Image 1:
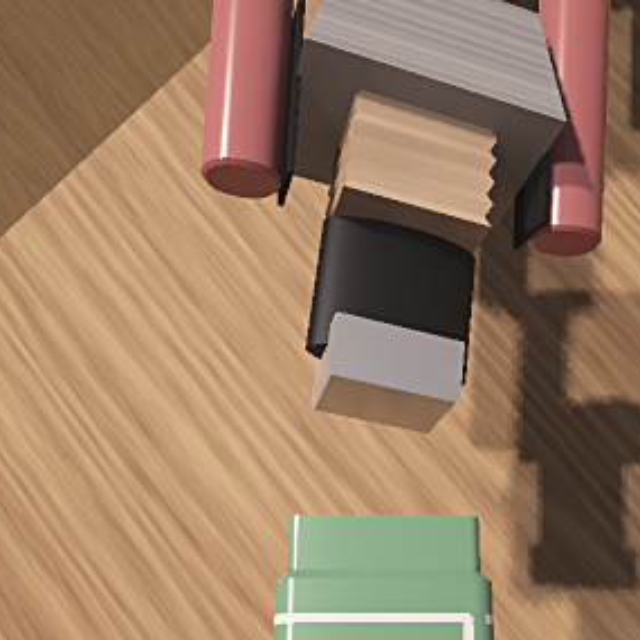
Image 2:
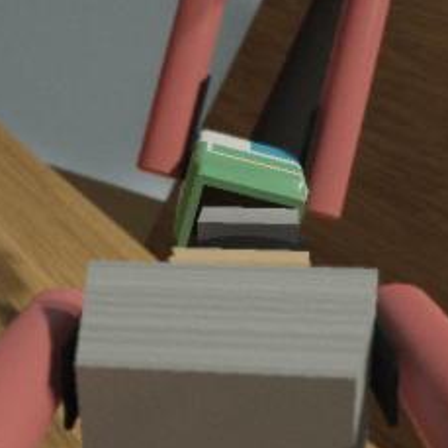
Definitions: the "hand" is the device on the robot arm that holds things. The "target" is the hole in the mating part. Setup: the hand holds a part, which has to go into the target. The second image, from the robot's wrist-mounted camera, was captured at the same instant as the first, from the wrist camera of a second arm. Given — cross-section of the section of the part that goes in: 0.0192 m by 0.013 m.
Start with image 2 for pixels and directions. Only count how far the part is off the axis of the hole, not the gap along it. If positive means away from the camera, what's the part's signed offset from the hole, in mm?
-5 mm

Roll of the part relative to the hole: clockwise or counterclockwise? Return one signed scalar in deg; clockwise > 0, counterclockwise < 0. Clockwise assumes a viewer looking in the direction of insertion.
-16

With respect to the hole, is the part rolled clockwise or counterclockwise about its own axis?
Counterclockwise

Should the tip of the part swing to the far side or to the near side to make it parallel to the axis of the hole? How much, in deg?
Near side, 2 degrees

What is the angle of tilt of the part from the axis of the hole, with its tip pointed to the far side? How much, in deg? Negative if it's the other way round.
2

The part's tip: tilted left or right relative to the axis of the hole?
Right

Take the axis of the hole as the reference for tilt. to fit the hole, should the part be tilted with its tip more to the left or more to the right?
left

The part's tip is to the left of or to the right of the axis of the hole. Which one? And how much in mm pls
Right, 2 mm

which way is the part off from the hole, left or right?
right

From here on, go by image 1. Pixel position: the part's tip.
[382, 406]

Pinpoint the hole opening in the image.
[383, 536]

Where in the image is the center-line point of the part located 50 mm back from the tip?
[414, 125]

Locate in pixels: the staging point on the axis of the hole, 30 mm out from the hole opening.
[383, 353]

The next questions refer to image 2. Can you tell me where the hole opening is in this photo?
[240, 226]

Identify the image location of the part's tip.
[250, 236]

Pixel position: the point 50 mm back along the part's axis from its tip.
[228, 370]

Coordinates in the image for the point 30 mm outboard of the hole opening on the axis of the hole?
[243, 288]

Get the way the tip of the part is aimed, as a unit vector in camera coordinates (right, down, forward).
[0.10, -0.30, 0.95]

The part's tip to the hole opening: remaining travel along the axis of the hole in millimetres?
18 mm

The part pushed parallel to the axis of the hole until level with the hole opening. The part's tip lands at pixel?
[248, 204]

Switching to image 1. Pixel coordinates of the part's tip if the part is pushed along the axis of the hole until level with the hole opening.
[382, 524]

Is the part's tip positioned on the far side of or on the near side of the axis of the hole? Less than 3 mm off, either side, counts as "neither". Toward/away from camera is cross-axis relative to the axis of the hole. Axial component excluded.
Near side
